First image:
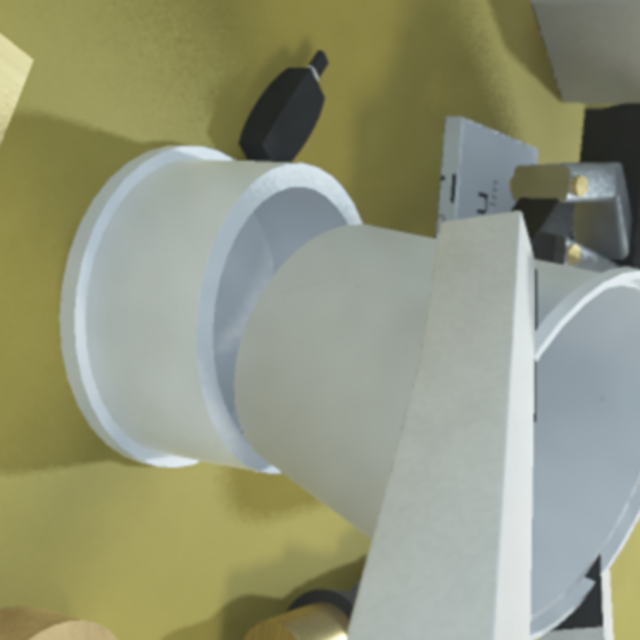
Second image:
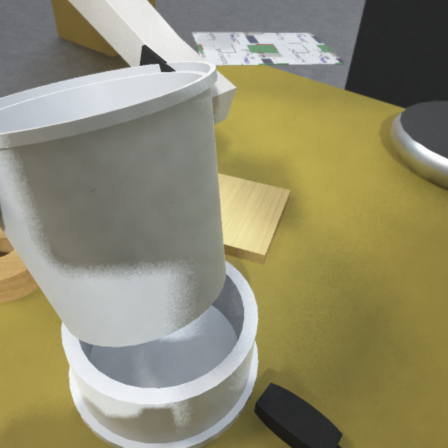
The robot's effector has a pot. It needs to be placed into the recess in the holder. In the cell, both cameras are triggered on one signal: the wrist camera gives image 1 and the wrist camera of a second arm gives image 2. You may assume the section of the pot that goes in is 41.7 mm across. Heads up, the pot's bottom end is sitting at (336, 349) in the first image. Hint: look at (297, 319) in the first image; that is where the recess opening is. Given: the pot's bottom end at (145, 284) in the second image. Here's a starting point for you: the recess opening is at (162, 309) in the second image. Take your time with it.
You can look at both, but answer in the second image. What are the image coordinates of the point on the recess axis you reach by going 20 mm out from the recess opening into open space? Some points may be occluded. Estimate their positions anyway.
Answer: (158, 256)
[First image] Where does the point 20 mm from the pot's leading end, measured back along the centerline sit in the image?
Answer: (430, 391)
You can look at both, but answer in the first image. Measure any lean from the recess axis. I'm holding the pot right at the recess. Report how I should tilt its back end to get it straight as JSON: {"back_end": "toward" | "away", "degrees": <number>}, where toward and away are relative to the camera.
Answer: {"back_end": "away", "degrees": 10}
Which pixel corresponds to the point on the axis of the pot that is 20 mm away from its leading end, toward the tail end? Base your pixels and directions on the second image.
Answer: (123, 216)
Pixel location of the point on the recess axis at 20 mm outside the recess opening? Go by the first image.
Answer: (404, 332)
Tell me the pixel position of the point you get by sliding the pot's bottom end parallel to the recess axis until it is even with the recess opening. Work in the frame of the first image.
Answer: (291, 344)
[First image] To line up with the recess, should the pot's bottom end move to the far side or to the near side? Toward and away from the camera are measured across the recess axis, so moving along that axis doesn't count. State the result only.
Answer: far side
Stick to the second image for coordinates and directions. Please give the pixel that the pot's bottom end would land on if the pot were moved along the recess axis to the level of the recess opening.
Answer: (148, 305)
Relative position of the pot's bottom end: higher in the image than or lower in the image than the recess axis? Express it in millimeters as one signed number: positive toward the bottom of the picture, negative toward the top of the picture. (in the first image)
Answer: +4.1
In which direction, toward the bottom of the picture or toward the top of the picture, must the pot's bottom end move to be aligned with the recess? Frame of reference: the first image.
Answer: up
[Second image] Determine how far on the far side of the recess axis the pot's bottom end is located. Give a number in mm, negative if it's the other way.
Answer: +2.0
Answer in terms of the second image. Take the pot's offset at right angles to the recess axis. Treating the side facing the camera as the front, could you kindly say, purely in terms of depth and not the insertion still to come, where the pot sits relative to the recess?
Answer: Behind it
